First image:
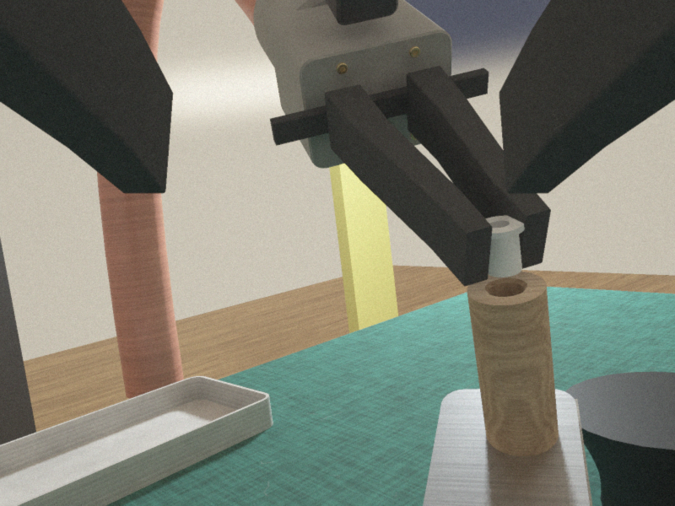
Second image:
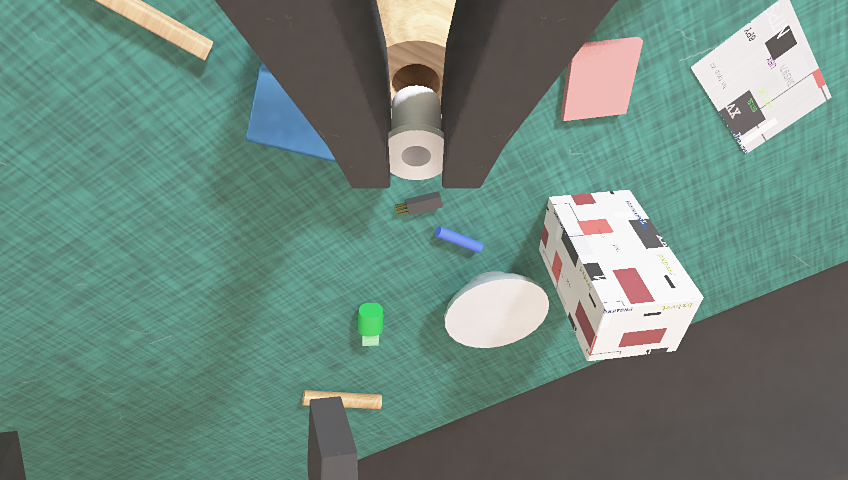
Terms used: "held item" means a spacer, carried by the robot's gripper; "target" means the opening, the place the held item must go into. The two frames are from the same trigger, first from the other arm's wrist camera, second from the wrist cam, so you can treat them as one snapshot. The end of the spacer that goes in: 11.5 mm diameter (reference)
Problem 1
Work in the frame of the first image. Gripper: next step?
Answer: It's lined up and straight, so guide it straight in.

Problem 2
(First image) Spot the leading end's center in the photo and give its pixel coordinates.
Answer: (504, 269)

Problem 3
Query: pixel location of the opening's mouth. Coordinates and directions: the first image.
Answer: (505, 287)

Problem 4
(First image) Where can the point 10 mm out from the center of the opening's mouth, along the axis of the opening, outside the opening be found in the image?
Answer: (502, 260)

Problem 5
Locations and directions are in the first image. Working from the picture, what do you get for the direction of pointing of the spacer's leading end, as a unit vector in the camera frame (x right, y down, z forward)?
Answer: [0.19, 0.92, 0.35]

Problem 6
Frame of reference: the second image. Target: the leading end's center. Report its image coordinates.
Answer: (416, 105)

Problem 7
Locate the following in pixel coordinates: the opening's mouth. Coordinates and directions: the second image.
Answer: (416, 87)

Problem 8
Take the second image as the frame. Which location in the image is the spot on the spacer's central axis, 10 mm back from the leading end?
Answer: (416, 135)

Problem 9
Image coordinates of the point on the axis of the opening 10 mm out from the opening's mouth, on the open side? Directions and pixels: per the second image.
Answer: (416, 115)

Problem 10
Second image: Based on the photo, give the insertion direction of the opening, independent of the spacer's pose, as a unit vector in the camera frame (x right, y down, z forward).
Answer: [0.00, -0.82, 0.57]

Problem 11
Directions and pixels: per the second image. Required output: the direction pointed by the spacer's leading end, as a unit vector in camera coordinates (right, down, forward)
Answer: [0.00, -0.82, 0.57]

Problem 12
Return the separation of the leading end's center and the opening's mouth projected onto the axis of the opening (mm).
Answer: 6.4

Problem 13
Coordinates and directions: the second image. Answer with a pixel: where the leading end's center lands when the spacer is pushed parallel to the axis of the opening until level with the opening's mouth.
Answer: (416, 87)

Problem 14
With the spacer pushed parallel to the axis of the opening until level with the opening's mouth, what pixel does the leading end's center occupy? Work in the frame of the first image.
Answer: (506, 287)

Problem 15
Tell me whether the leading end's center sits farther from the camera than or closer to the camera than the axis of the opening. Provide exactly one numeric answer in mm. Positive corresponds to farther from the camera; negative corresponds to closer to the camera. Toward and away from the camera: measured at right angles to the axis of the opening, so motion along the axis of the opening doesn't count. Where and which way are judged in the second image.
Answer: 0.0
